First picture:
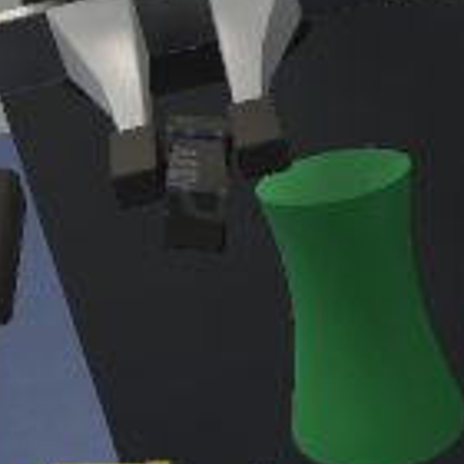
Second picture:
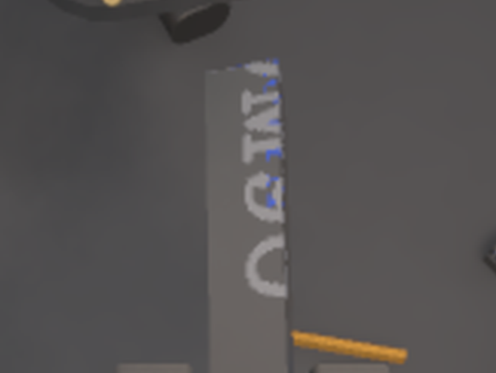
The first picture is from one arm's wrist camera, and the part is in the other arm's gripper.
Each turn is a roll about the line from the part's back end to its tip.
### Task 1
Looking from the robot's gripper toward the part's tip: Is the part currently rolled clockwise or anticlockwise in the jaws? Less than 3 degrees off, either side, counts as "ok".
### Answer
anticlockwise
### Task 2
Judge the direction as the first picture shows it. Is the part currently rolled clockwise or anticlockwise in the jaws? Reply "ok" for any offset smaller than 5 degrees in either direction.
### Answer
clockwise
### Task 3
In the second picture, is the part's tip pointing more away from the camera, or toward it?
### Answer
away
